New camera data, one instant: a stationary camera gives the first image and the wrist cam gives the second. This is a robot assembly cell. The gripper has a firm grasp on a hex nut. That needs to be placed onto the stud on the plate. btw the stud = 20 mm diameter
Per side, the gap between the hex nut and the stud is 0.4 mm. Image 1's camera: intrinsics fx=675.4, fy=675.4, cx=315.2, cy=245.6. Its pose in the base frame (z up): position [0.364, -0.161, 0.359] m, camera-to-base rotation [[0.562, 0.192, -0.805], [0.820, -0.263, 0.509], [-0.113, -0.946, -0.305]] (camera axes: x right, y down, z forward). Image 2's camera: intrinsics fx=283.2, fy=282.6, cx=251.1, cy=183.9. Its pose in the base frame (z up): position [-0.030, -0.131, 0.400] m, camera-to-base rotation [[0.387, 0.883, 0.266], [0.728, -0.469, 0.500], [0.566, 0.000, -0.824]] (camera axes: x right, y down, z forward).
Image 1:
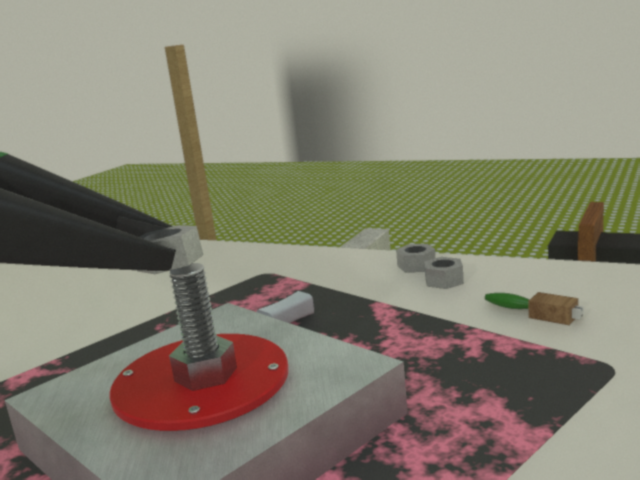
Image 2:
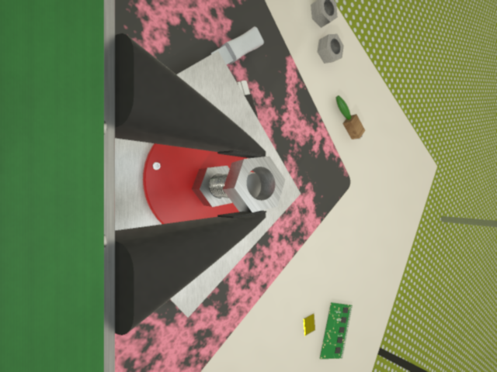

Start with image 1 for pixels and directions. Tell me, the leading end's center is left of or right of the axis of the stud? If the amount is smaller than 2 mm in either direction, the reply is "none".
Left

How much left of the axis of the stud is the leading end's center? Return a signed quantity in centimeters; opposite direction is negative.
0.79

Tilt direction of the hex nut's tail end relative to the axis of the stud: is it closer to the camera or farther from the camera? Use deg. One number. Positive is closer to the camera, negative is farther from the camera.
-4

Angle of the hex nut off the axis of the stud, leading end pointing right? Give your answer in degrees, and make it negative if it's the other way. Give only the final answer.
4

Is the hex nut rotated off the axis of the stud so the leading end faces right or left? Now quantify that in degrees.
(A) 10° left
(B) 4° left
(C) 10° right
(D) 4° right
D

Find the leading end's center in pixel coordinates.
[170, 263]

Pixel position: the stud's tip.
[186, 268]

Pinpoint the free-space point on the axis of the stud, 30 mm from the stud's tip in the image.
[177, 216]

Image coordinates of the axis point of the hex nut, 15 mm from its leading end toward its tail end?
[164, 237]

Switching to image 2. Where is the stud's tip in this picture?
[254, 186]

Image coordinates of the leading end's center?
[247, 185]

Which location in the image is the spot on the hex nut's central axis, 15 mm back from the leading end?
[259, 183]

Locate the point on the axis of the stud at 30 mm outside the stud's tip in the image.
[282, 186]

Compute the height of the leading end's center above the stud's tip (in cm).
0.39 cm

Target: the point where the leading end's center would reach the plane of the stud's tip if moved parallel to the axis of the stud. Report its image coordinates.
[244, 185]

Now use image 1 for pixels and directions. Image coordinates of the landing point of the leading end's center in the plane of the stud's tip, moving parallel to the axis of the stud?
[172, 270]

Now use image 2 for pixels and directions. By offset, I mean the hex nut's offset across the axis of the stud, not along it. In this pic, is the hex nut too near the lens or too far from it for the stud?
Too near

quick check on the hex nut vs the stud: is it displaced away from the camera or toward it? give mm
toward the camera, 8.1 mm
